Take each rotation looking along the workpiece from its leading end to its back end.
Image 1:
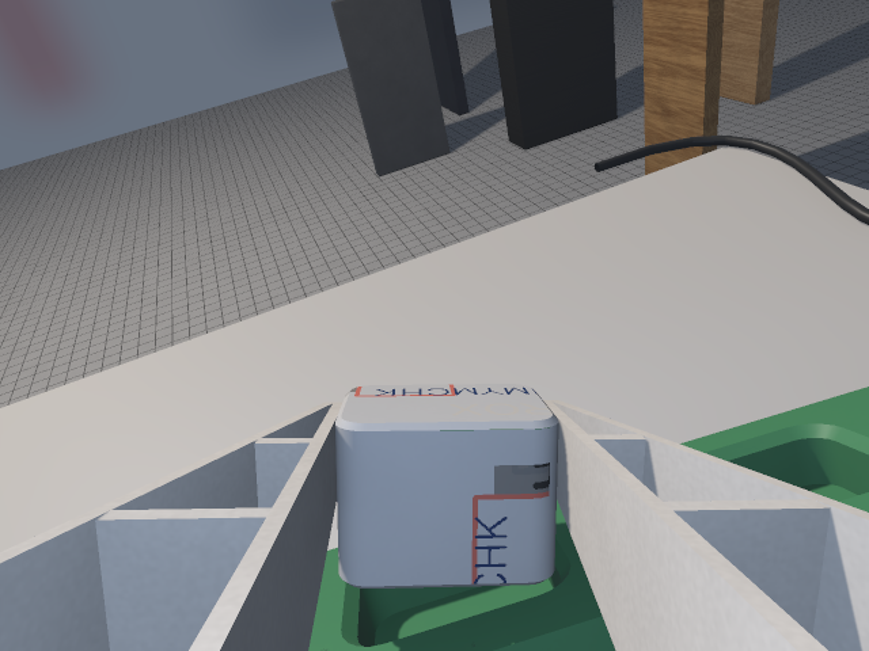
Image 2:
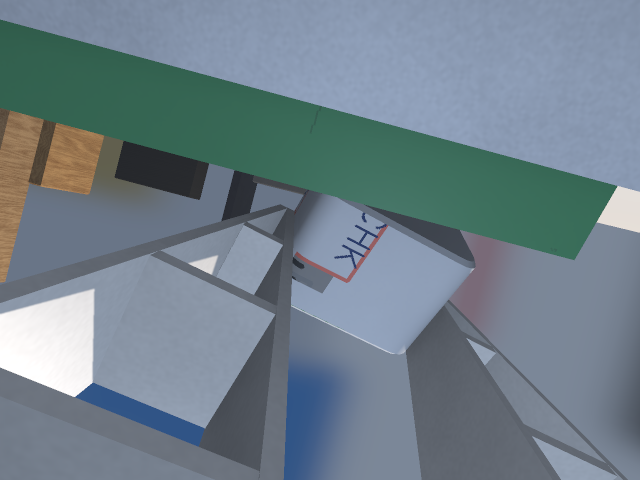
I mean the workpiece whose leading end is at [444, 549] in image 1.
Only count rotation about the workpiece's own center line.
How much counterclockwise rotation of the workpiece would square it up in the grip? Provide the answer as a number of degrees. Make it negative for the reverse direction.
0.0

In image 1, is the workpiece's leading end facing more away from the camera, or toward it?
away
